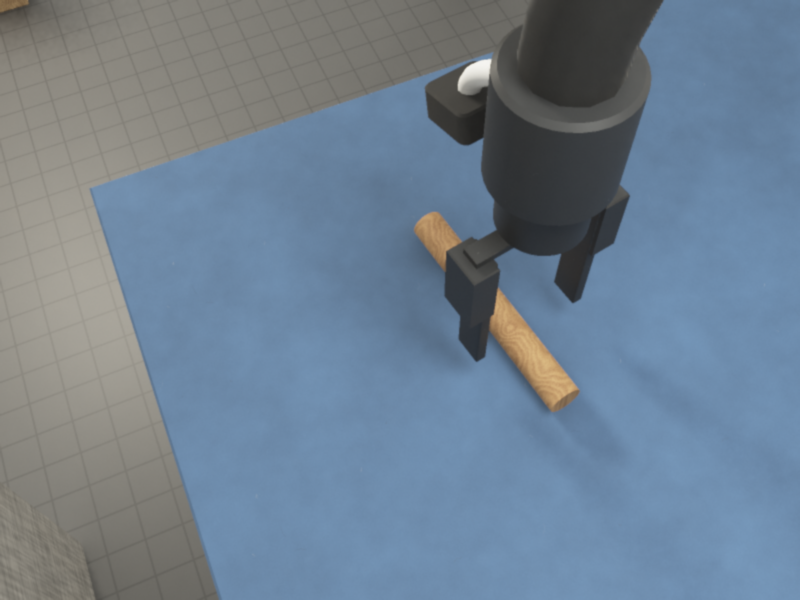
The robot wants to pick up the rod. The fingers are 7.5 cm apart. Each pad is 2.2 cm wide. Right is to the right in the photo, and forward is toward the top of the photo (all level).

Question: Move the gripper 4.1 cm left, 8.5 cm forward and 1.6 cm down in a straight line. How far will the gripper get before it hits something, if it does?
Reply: All the way
